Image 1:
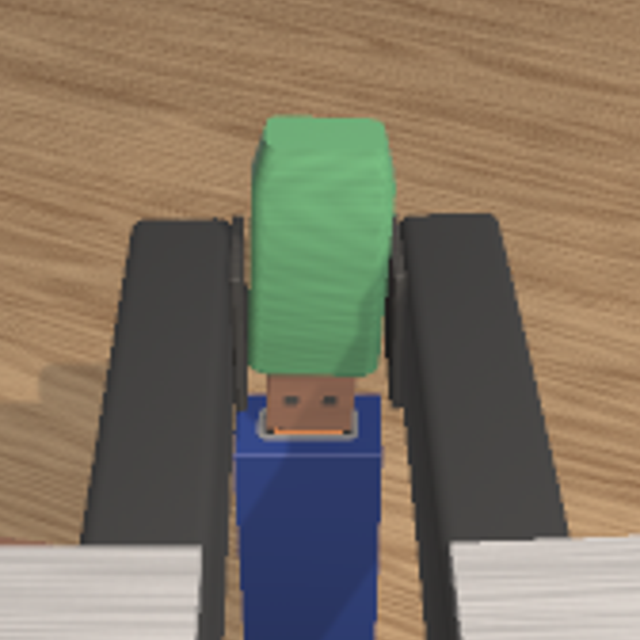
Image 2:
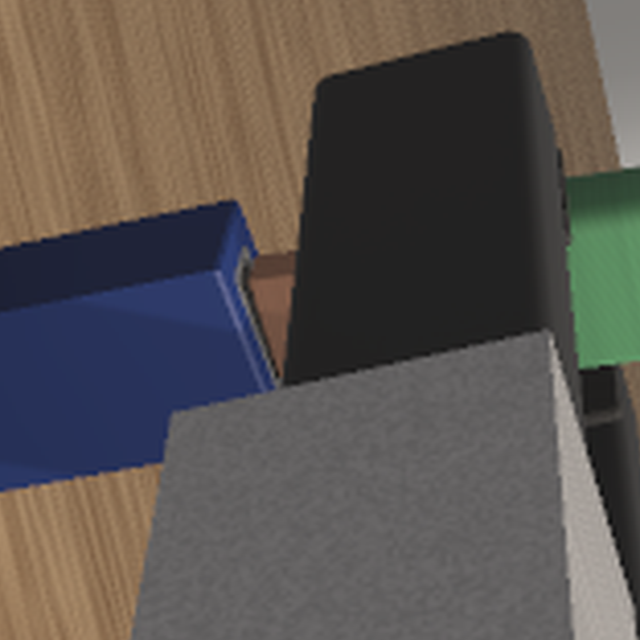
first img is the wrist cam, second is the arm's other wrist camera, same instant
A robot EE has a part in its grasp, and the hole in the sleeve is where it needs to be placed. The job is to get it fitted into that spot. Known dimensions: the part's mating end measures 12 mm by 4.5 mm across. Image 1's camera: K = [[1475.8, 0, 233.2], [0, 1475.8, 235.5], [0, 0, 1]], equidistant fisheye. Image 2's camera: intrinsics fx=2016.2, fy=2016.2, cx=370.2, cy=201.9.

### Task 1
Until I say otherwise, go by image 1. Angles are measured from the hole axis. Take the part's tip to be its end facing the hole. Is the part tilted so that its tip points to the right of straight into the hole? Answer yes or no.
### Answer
no
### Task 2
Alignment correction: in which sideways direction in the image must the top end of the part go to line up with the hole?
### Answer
Left
